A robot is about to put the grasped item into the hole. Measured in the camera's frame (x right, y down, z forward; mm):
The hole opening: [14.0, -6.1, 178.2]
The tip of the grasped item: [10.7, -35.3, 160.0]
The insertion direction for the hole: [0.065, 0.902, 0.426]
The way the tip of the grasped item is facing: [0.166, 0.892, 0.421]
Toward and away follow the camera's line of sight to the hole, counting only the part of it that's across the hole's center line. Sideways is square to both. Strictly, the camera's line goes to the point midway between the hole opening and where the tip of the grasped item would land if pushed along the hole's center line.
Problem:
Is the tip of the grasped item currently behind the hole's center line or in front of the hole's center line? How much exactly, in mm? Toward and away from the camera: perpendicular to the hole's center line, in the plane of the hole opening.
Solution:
in front, 4 mm

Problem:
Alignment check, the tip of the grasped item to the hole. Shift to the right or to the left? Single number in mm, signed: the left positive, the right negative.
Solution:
-1

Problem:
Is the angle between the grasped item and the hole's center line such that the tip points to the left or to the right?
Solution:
right
